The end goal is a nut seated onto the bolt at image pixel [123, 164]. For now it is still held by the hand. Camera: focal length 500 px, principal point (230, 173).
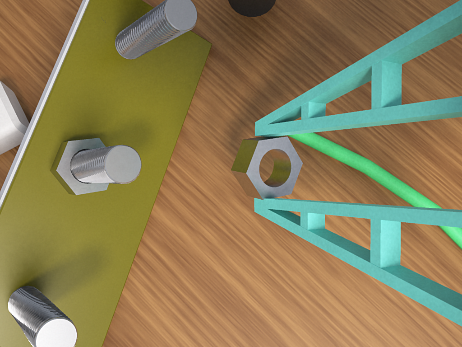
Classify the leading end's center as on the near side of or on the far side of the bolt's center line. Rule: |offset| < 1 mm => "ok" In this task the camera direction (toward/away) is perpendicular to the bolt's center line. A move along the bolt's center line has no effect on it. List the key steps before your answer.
Leading end at (258, 165), bolt at (123, 164)
Gap along the axis ≈ 3.3 mm
Pushed straight on, it lands at (253, 165)
Its miss has a component of 128.4 px to the far side
Scale that way ≈ 2.75 px/mm
Offset = 128.4 / 2.75 = 46.7 mm
Answer: far side
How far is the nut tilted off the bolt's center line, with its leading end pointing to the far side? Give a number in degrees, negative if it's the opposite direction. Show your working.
If it were straight, the nut would be seen about 35° from end-on
It's seen about 33° from end-on
Its rear end leans 35 - 33 = 2° to the near side, so its leading end points to the far side
Answer: 2
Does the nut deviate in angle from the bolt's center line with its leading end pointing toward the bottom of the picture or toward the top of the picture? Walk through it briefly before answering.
Leading end at (258, 165)
10 mm back along its center line: (275, 168)
If it were straight, that would be at (276, 164)
The difference has a component of 3.1 px toward the bottom of the picture
At about 3.09 px/mm, that's 3.1 / 3.09 = 1.0 mm
Its rear end leans asin(1.0 / 10) = 6° that way, so its leading end points toward the top of the picture
Answer: up
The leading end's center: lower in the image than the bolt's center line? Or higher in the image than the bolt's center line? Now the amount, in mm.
lower, 1.9 mm
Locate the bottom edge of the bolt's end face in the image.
(124, 183)
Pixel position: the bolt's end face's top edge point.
(123, 144)
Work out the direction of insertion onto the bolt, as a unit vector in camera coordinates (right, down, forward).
[-0.53, 0.00, 0.85]
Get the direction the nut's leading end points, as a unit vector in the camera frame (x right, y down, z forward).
[-0.49, -0.10, 0.87]
